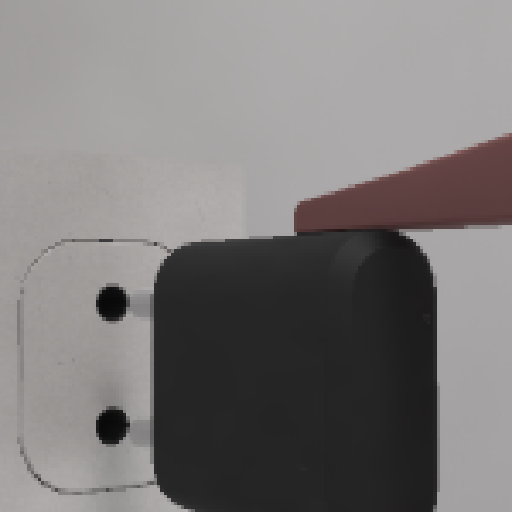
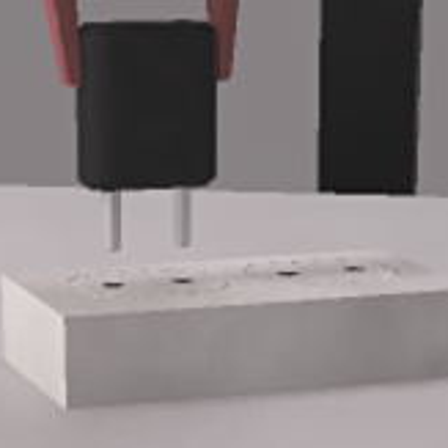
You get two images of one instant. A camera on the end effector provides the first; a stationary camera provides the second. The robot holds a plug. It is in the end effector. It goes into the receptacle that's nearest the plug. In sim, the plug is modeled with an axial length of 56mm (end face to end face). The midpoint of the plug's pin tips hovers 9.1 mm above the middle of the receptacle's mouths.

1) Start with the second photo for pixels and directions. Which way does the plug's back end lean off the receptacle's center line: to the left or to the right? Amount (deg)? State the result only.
0 degrees
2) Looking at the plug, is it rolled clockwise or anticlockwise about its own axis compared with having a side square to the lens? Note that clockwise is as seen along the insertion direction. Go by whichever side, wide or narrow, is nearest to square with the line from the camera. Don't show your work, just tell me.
Anticlockwise
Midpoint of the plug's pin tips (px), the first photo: (139, 367)
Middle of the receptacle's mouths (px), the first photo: (112, 364)
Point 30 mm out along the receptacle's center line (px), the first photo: (219, 375)
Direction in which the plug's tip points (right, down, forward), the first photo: [-0.57, 0.03, 0.82]
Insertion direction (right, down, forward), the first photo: [-0.58, 0.03, 0.82]
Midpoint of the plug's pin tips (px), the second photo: (148, 248)
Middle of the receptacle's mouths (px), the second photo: (148, 282)
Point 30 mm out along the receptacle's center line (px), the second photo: (146, 166)
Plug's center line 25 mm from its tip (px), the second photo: (147, 150)
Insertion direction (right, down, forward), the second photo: [-0.01, 0.94, 0.35]
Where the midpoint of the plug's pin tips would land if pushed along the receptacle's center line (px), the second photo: (148, 282)
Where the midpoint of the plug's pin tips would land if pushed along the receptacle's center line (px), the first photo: (110, 364)
